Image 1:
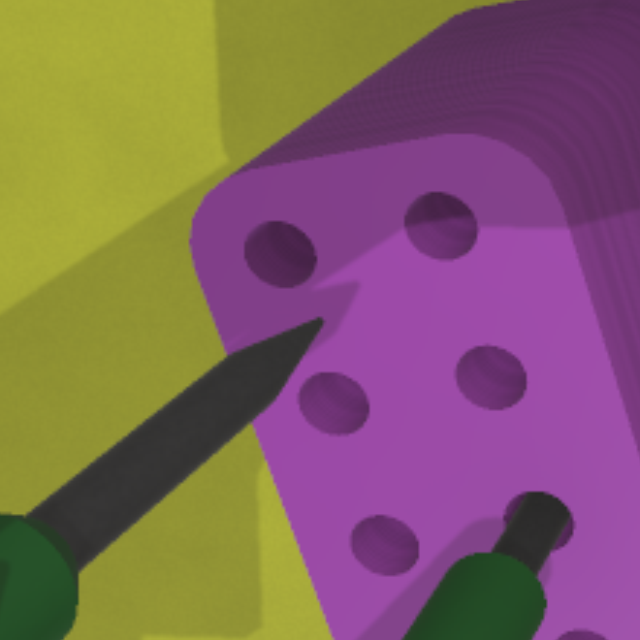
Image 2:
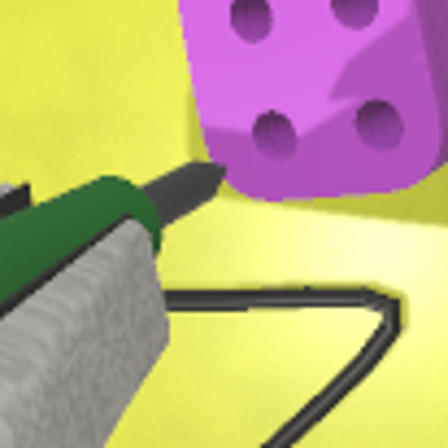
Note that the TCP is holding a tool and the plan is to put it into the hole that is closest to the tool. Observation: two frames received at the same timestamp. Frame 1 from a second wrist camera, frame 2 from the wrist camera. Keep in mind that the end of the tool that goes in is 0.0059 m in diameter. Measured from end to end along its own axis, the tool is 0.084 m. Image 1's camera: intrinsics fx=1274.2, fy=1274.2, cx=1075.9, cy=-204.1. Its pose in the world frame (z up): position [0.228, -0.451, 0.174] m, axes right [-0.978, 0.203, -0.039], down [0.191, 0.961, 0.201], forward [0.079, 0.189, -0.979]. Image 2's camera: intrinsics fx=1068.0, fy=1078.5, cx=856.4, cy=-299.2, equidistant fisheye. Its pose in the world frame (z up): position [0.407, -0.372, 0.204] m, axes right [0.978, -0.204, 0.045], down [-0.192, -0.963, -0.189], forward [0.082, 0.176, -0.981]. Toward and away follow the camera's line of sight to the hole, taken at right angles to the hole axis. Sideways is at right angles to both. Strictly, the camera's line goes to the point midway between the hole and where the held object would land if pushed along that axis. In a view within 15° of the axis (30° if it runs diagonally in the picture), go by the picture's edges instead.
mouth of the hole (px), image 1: (441,226)
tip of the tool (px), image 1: (320,321)
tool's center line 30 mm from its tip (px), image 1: (24,566)
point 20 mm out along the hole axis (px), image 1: (329,338)
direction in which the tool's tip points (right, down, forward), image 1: [0.14, -0.20, 0.97]
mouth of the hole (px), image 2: (274,136)
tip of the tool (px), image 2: (225,167)
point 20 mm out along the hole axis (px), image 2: (211,161)
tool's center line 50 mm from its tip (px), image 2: (37,267)
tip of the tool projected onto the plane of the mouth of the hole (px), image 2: (283,143)
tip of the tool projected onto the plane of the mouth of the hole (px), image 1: (426,218)

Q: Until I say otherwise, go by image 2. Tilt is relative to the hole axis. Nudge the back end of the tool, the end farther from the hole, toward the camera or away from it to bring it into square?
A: Away from it

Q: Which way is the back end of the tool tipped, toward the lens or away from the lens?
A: Toward the lens

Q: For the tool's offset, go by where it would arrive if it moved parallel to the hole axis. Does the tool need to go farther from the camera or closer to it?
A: Farther from the camera, by 1.0 mm.

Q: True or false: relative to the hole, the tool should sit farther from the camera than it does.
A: True

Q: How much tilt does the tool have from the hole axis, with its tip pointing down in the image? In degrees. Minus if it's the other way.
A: -3

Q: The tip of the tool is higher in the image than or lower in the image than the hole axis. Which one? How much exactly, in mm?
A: lower, 1.6 mm

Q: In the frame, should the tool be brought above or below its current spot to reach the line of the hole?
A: Above
